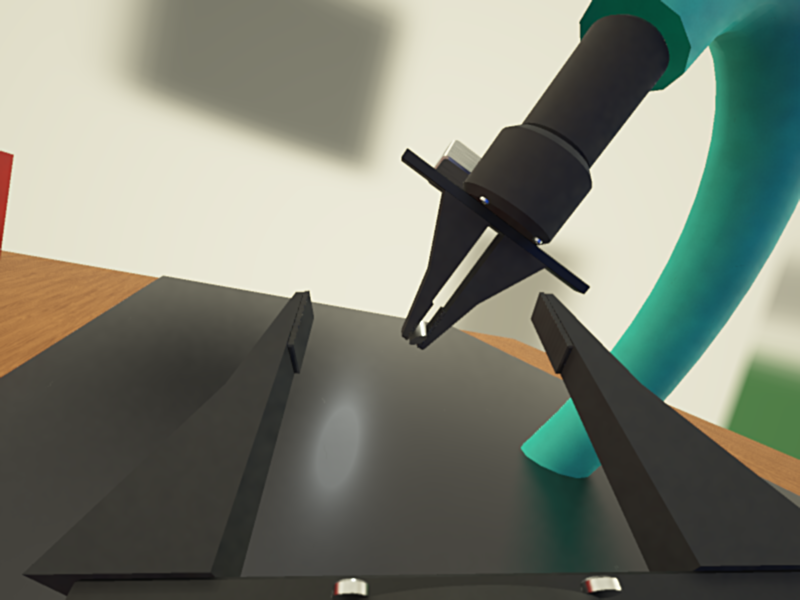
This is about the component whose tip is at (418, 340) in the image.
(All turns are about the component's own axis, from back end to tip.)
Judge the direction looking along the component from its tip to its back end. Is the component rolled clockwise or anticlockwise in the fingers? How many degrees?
clockwise, 31°

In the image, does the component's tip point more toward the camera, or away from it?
toward
